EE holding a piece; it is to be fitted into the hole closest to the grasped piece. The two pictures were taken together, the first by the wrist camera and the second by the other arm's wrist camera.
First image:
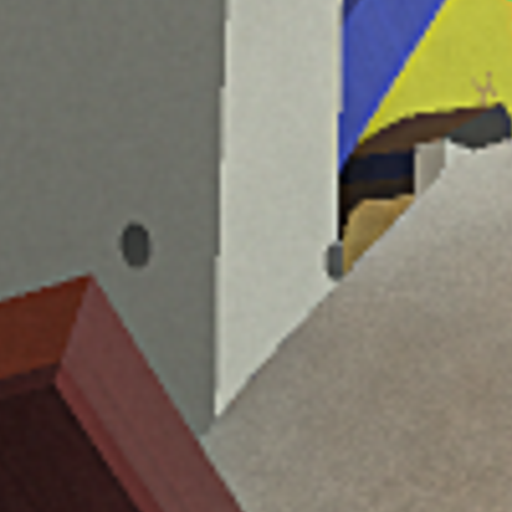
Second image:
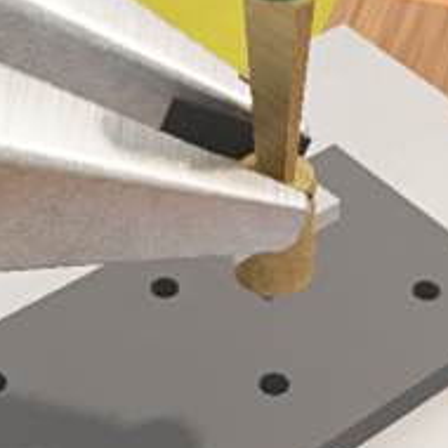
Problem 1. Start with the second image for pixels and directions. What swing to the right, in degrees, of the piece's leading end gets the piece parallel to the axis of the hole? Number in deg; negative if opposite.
-2

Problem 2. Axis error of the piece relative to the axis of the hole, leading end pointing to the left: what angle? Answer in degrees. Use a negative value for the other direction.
-2

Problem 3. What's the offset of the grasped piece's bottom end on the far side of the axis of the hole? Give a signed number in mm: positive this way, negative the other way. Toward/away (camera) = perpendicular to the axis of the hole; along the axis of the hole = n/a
-3.7

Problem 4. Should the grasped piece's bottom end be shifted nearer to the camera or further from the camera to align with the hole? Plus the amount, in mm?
3.7 mm further
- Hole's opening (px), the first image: (136, 245)
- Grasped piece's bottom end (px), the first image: (337, 262)
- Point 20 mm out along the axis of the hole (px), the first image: (291, 230)
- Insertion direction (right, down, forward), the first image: [-0.91, 0.10, 0.41]
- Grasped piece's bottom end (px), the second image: (273, 292)
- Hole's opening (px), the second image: (274, 384)
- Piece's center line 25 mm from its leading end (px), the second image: (275, 161)
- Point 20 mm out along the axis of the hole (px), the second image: (279, 295)
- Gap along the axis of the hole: 24.1 mm
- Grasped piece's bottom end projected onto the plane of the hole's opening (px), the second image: (266, 400)
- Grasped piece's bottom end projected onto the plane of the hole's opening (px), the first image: (147, 278)
